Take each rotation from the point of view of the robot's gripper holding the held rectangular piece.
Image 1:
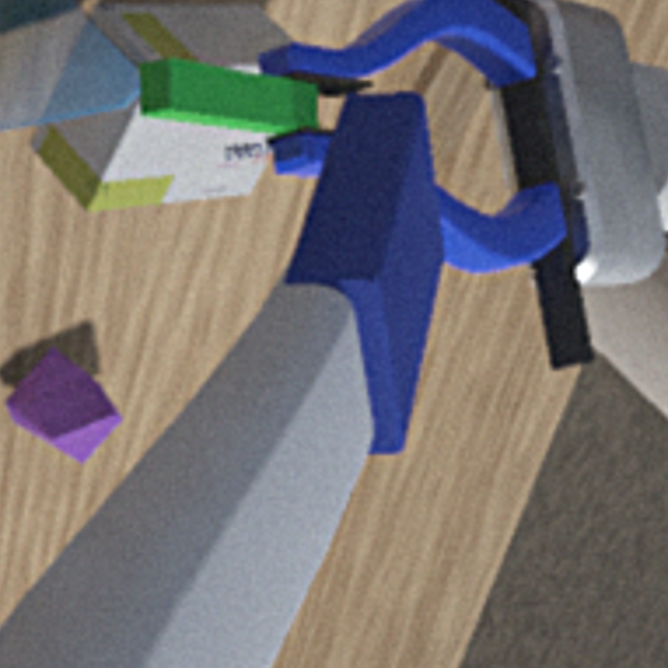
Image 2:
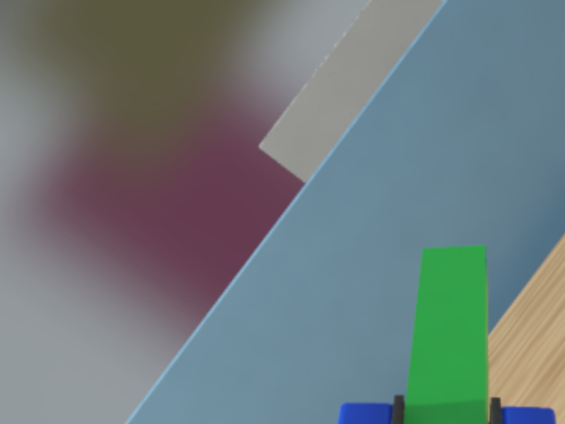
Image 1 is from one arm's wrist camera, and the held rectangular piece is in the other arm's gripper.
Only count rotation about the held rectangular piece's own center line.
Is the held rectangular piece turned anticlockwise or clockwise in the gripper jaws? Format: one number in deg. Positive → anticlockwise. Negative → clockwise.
5
